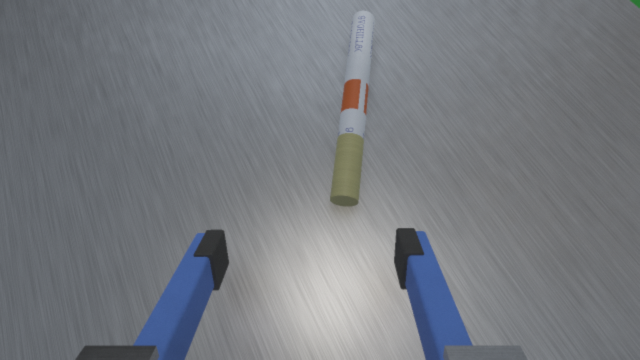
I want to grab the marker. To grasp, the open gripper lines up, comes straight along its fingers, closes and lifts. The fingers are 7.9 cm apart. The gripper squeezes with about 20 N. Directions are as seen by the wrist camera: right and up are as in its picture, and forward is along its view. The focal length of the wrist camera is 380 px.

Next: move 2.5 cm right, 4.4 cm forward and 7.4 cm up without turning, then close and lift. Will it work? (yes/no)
no

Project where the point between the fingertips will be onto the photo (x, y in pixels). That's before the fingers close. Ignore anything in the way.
(354, 106)

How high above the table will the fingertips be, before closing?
2.3 cm

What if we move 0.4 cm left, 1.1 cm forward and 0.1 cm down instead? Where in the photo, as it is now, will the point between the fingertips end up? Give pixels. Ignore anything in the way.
(302, 245)

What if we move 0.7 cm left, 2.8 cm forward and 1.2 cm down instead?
(299, 259)

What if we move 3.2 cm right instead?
(377, 246)

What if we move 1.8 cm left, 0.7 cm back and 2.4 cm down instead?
(269, 301)

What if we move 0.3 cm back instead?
(310, 247)

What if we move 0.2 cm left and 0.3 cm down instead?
(306, 253)
